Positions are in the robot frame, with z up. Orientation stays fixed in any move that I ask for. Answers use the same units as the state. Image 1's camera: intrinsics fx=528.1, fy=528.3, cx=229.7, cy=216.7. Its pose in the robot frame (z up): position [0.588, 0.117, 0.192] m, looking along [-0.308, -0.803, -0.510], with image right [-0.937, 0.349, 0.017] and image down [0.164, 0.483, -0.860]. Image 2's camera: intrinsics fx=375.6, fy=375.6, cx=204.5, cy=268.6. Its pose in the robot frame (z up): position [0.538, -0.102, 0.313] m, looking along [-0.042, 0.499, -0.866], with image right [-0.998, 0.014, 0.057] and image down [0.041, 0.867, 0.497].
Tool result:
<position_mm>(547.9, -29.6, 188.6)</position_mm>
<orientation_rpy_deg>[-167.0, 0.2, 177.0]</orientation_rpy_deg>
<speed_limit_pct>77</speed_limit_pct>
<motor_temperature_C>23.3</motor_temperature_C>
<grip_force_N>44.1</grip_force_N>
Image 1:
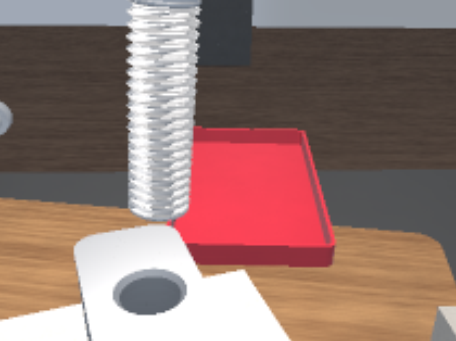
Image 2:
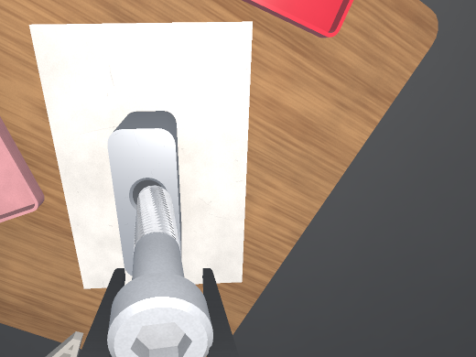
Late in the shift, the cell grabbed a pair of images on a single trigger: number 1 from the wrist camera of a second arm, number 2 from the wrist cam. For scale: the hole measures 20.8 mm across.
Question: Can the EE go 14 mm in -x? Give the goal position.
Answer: (533.9, -29.6, 188.6)
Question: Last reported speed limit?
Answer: 77%
